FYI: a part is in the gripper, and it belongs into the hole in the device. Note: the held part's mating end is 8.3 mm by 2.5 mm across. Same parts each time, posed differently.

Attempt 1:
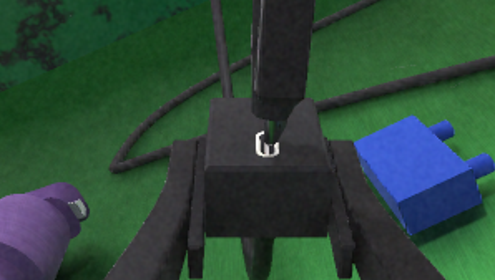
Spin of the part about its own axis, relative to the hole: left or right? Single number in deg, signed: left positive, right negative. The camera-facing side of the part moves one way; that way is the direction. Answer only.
22
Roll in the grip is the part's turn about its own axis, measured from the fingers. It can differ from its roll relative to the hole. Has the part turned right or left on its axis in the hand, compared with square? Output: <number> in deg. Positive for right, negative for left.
-23
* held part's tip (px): (275, 133)
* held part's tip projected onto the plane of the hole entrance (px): (275, 145)
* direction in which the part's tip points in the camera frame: [0.00, 0.81, 0.58]

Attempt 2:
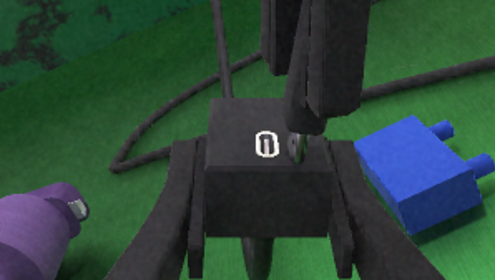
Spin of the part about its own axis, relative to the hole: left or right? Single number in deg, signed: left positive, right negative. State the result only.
-3
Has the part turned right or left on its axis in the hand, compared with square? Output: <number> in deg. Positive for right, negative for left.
-15
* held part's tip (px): (295, 153)
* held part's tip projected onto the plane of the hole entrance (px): (295, 154)
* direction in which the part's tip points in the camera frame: [-0.14, 0.89, 0.44]

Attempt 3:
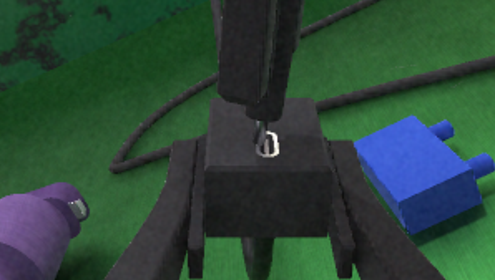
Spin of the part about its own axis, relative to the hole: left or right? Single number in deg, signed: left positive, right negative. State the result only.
6
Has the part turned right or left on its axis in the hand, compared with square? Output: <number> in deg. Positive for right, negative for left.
13
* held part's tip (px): (259, 134)
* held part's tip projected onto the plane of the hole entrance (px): (259, 137)
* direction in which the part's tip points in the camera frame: [-0.10, 0.82, 0.57]

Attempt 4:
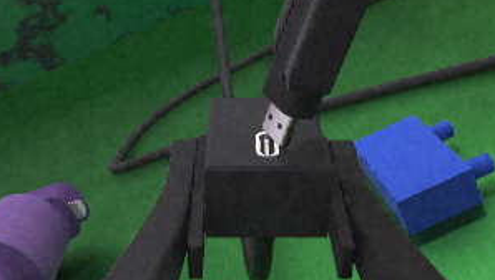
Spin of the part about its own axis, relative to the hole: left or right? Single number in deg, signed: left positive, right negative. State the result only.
-26
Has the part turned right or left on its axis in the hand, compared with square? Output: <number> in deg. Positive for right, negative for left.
25
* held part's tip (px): (274, 136)
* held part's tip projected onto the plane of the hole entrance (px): (274, 148)
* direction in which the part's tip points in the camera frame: [-0.32, 0.87, 0.37]

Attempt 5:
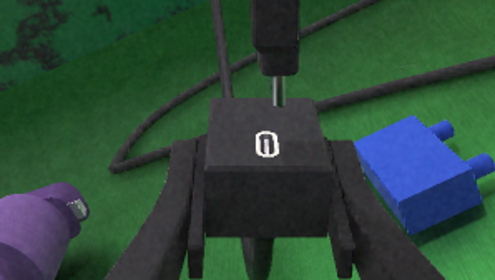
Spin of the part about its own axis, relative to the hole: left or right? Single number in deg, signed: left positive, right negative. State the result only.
-3
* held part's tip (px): (277, 98)
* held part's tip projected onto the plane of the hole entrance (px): (276, 137)
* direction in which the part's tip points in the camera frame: [0.03, 0.90, 0.44]

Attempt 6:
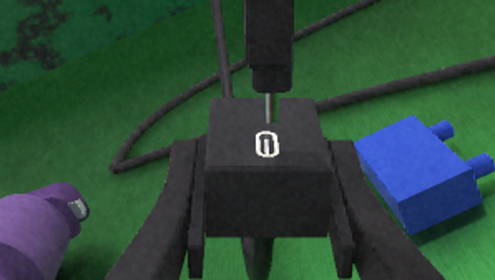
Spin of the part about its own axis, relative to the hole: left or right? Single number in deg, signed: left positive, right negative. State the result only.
0
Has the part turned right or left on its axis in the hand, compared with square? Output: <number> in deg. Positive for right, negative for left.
0
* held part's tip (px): (270, 115)
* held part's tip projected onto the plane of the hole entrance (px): (270, 148)
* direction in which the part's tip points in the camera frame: [0.02, 0.90, 0.44]

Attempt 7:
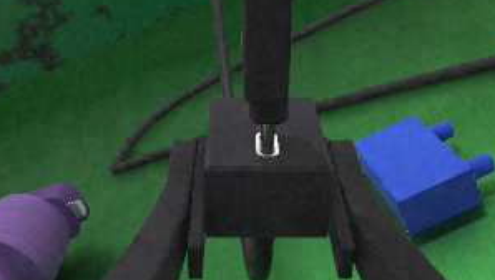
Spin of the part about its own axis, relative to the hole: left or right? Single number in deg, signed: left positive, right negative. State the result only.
0
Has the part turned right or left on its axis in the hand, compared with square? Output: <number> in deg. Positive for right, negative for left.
0
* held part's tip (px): (266, 143)
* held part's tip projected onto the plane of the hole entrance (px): (266, 144)
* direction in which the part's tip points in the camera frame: [0.00, 0.90, 0.44]

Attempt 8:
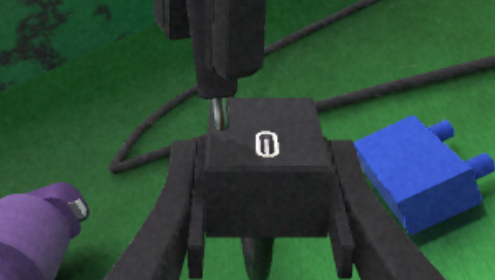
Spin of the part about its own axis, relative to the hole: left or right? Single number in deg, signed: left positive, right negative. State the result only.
1
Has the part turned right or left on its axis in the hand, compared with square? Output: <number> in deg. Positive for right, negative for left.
-31
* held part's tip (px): (223, 123)
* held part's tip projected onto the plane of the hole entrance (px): (223, 142)
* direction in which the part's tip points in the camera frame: [0.10, 0.93, 0.35]
